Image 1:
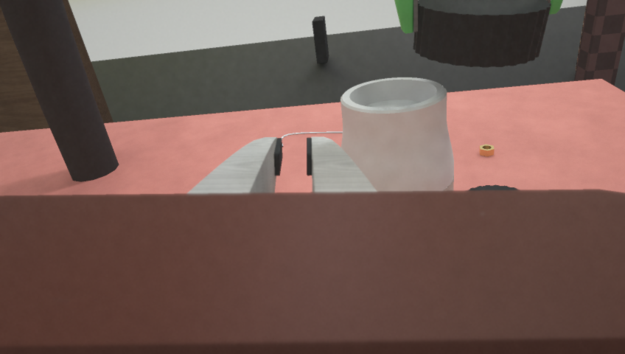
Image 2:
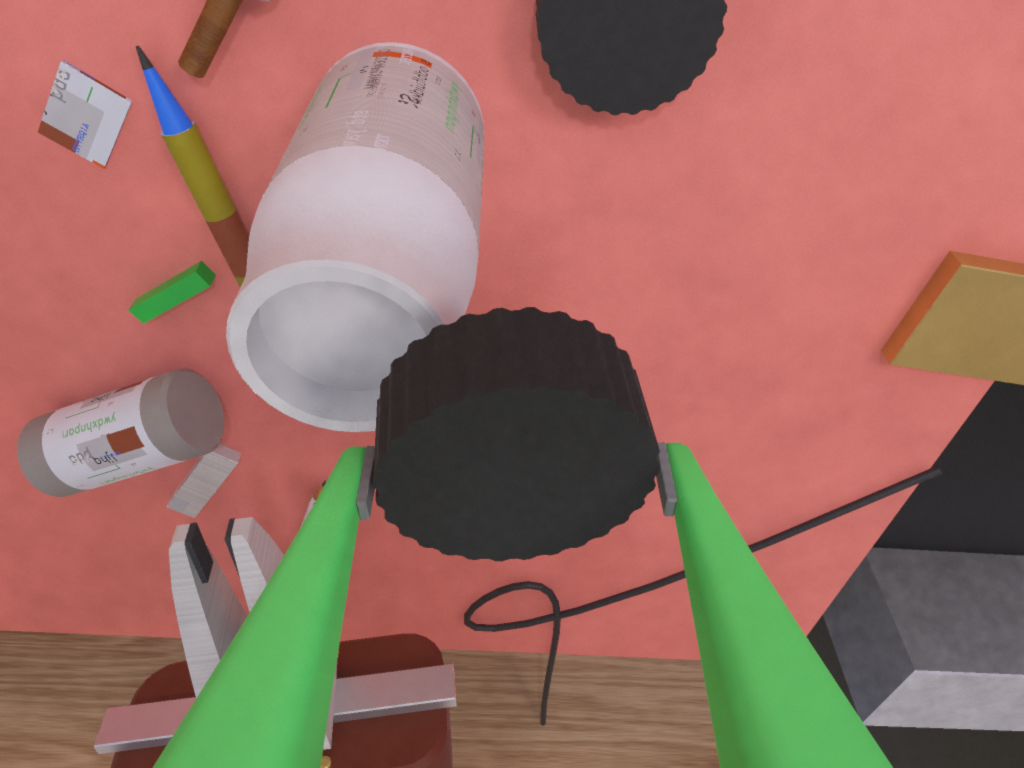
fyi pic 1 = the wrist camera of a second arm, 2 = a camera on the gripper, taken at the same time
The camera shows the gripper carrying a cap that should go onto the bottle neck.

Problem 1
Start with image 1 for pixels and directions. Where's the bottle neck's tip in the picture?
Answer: (392, 92)
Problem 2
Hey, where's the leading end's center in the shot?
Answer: (473, 49)
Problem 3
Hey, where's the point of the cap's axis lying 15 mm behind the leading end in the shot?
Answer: (478, 17)
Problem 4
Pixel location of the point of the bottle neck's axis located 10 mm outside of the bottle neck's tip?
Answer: (391, 73)
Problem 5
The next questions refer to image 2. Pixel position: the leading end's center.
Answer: (509, 407)
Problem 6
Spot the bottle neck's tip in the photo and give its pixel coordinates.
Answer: (340, 357)
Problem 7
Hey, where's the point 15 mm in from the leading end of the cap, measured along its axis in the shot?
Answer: (515, 459)
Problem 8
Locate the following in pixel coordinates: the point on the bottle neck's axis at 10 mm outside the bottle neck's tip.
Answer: (333, 385)
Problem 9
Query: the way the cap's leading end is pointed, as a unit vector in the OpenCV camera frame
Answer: [-0.09, -0.71, 0.69]
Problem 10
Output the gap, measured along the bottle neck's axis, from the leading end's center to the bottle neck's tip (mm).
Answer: 17.2
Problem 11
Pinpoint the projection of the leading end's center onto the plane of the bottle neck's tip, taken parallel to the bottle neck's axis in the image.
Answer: (509, 358)
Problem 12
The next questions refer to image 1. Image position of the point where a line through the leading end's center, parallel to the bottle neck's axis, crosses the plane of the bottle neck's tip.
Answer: (472, 82)
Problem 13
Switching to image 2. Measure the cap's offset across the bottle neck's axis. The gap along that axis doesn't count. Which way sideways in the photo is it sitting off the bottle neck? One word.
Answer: right
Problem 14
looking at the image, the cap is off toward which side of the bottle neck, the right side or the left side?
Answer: the right side
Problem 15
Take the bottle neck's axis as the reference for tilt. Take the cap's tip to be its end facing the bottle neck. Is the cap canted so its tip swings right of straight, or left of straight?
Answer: Left
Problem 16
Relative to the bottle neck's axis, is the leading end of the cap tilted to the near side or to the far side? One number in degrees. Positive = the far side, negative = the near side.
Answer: -2
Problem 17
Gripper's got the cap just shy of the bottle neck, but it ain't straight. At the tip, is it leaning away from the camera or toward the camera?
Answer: Toward
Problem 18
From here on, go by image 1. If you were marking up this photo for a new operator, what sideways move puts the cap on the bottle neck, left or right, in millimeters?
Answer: Left, 39.7 mm
